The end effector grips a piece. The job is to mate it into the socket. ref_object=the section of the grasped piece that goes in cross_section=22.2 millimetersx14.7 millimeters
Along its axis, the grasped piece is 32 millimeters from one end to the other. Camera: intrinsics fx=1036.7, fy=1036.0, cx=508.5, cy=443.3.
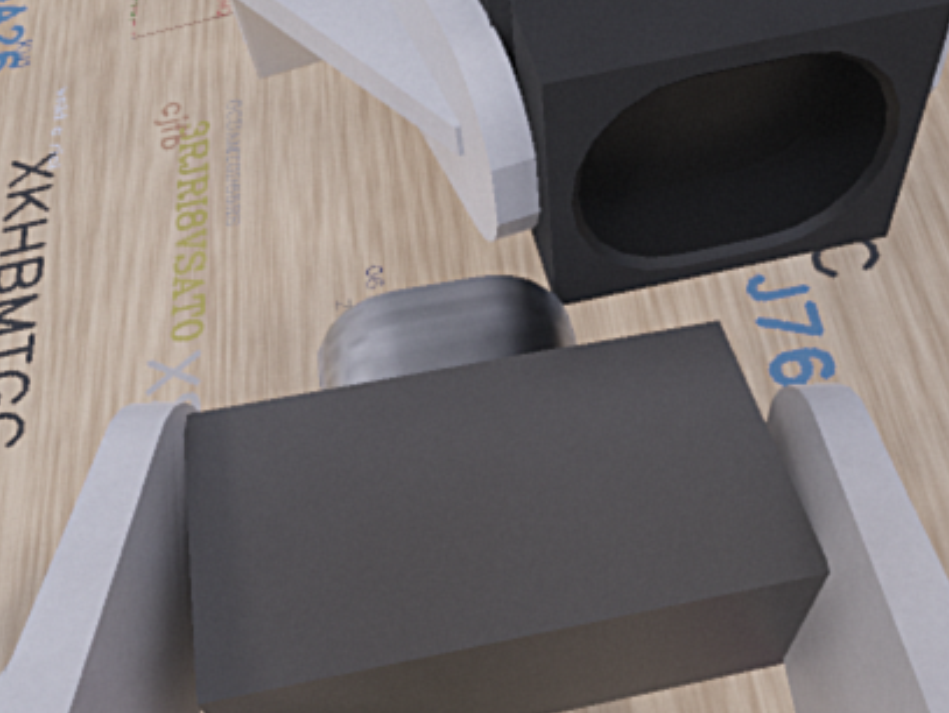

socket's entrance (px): (735, 170)
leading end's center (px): (443, 339)
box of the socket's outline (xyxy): [582, 61, 890, 262]
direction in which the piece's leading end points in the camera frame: [-0.22, -0.80, 0.56]

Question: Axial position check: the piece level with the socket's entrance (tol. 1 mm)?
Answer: yes
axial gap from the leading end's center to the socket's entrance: 0 mm
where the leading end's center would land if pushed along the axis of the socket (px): (442, 337)

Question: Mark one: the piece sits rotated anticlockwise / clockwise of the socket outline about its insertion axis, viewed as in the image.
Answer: clockwise

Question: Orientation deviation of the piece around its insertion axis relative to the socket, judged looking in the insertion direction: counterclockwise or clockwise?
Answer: clockwise

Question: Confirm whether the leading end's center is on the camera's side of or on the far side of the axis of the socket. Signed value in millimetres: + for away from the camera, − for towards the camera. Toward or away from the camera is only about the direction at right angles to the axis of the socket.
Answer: 6

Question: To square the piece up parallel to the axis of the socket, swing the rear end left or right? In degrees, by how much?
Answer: 0 deg

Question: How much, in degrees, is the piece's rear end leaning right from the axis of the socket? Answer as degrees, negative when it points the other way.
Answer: 0

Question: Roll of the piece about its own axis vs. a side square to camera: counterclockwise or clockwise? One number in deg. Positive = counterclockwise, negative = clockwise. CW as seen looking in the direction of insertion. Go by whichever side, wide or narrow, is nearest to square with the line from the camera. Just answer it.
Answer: -5

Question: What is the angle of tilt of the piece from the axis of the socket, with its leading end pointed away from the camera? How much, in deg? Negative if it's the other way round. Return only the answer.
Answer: -1

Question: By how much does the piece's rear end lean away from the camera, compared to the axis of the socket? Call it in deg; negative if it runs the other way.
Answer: 1
